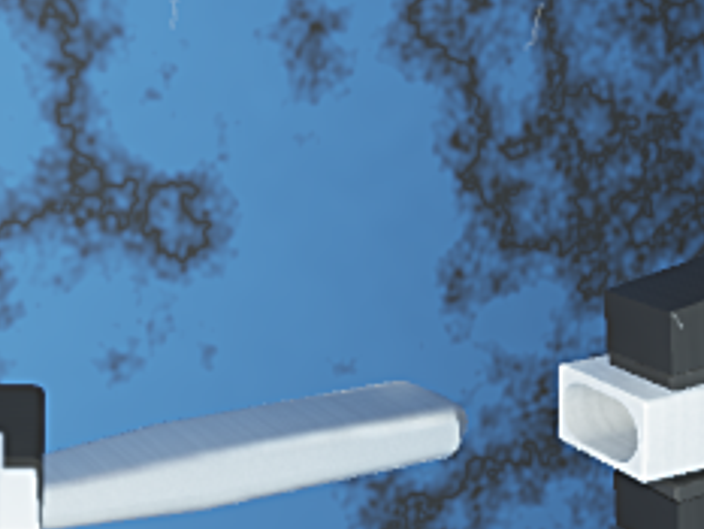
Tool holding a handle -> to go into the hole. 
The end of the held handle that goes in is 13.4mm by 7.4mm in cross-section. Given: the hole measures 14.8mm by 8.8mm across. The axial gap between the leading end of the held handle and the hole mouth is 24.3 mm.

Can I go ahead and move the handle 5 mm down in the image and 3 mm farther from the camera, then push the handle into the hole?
Not yet. Tilt the handle's rear end 12 degrees farther from the camera, pivoting on its leading end. Turn it 6 degrees counterclockwise, as seen from its rear end. Then make that move, and slide it straight in.

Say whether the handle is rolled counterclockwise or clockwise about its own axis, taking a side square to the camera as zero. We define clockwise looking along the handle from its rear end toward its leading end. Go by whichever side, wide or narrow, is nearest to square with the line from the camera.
Clockwise

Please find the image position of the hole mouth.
(598, 421)

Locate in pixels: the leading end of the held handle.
(444, 413)

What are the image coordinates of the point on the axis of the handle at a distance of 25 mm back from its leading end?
(288, 444)

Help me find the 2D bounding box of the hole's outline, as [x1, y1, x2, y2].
[562, 382, 637, 462]

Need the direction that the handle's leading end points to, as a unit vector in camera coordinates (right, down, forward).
[0.89, -0.08, 0.45]

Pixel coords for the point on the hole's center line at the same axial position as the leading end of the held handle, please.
(441, 455)

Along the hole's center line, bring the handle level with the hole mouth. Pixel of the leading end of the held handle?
(603, 380)

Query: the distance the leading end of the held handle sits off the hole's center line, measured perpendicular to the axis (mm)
6
